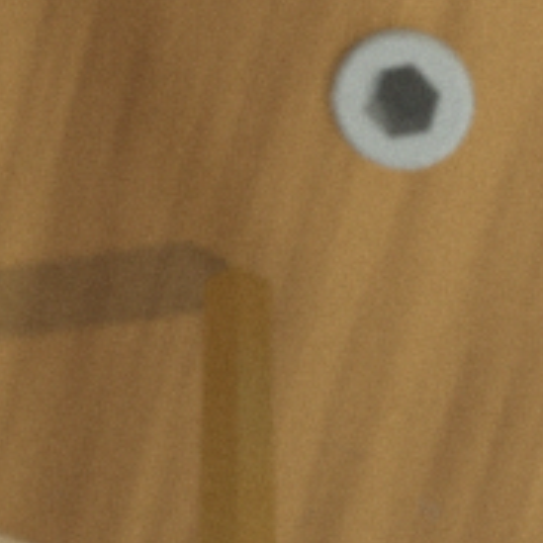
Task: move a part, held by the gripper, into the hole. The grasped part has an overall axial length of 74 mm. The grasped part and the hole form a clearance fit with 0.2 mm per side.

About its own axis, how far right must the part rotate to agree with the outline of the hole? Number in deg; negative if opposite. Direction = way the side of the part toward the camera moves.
13
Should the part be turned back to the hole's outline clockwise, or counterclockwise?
clockwise
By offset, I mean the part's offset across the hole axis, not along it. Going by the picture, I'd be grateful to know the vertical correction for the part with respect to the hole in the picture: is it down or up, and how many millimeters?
Up, 14 mm
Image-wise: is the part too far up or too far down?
Too far down
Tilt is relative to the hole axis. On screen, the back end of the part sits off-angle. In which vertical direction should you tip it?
Up
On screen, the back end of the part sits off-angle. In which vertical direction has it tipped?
Down
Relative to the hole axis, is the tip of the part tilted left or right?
left
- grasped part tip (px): (237, 294)
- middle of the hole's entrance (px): (401, 101)
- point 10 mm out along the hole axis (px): (373, 134)
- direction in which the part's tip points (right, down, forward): [0.00, -0.41, 0.91]
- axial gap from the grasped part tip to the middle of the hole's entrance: 2 mm
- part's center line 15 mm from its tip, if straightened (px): (182, 360)
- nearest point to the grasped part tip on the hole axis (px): (395, 108)
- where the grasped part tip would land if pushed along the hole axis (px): (244, 286)
